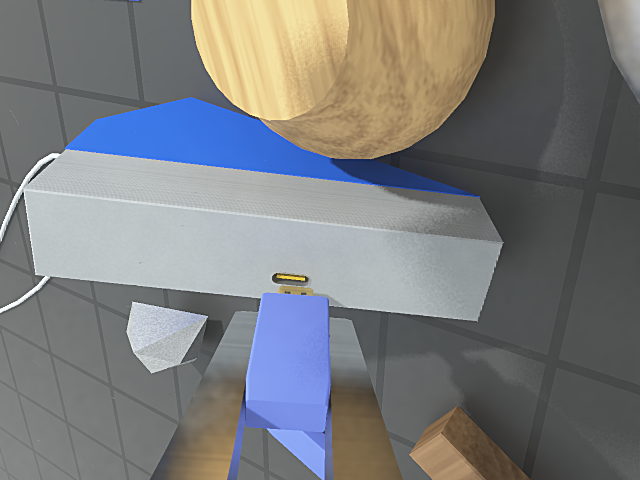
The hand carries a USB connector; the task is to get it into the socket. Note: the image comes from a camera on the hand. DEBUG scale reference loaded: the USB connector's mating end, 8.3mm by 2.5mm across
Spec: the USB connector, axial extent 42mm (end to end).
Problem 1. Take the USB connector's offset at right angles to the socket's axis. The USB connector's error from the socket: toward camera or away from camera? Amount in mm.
Away from camera, 1.5 mm.
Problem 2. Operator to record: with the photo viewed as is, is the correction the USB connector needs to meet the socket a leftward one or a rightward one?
Leftward
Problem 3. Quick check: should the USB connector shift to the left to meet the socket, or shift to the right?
It should shift to the left.
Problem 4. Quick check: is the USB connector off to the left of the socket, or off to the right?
It's off to the right.
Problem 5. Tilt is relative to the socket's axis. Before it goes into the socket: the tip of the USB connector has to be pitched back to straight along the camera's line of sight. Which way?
Toward the lens
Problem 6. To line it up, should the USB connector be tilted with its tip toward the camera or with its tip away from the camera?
Tilt it 5.6° with its tip toward the camera.
